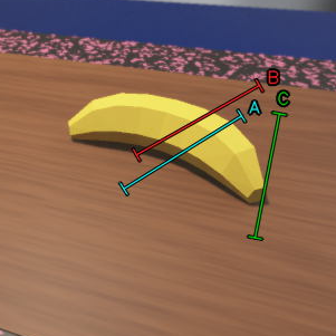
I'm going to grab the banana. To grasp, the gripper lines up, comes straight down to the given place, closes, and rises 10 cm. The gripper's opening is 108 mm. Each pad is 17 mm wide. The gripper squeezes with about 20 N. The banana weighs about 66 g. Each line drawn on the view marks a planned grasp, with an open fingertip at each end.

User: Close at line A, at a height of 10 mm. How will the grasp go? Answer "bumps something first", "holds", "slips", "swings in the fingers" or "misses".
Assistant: holds
